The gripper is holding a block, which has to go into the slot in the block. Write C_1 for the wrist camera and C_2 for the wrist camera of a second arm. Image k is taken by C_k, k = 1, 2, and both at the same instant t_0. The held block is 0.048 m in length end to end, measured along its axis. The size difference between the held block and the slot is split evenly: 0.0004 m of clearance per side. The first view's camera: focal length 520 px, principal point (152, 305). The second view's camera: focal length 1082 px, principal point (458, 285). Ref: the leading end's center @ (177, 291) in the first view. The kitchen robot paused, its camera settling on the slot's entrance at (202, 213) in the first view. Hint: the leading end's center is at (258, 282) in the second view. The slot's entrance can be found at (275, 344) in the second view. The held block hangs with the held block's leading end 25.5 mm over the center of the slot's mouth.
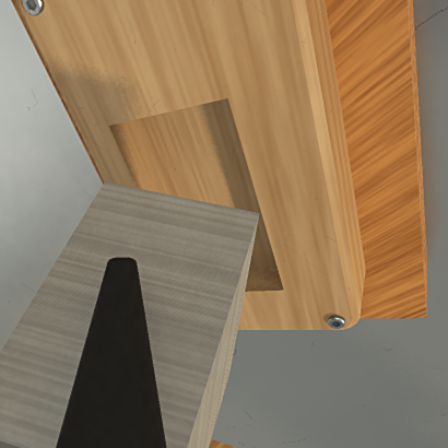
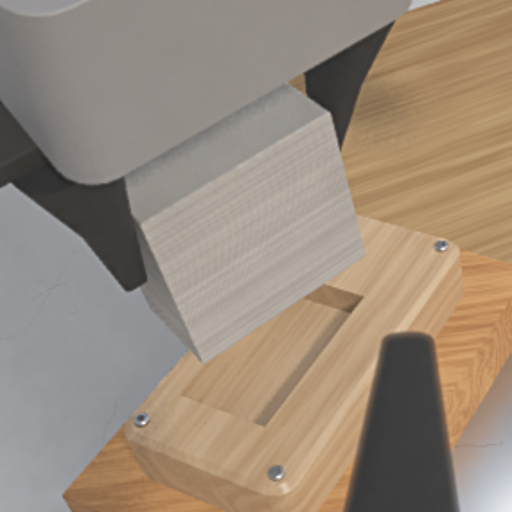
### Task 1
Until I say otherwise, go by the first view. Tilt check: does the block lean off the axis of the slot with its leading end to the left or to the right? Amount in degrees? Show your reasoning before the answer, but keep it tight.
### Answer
Leading end at (177, 291)
10 mm back along its center line: (162, 329)
If it were straight, that would be at (161, 327)
The difference has a component of 1.6 px to the right
At about 5.16 px/mm, that's 1.6 / 5.16 = 0.3 mm
Its rear end leans asin(0.3 / 10) = 2° that way, so its leading end points to the left
Final answer: Left, 2°
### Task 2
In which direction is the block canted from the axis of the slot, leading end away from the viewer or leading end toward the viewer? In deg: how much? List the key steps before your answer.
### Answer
If it were straight, the block would be seen about 49° from end-on
It's seen about 52° from end-on
Its rear end leans 52 - 49 = 3° away from the viewer, so its leading end points toward the viewer
Final answer: Toward, 3°
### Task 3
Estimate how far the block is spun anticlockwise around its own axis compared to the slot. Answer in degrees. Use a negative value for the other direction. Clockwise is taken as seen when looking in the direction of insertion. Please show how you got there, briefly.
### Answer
Across its leading end, its midline runs from (118, 277) to (240, 306)
Matched to the slot, that would run from (124, 293) to (237, 289)
So it's rolled about 23° clockwise
Final answer: -23
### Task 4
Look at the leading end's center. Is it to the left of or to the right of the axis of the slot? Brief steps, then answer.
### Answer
Leading end at (177, 291), slot at (202, 213)
Gap along the axis ≈ 25.5 mm
Pushed straight in, it lands at (210, 216)
Its miss has a component of 8.6 px to the right
Scale that way ≈ 4.24 px/mm
Offset = 8.6 / 4.24 = 2.0 mm
Final answer: Right
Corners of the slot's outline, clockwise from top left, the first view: (108, 125), (228, 98), (283, 290), (185, 293)
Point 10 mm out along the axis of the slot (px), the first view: (190, 240)
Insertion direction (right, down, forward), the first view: [0.34, -0.71, 0.62]
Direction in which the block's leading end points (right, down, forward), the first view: [0.32, -0.75, 0.58]
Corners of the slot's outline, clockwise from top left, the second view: (284, 271), (364, 296), (264, 427), (179, 395)
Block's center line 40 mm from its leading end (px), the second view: (216, 166)
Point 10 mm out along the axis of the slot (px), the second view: (267, 319)
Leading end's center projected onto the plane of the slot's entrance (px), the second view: (278, 348)
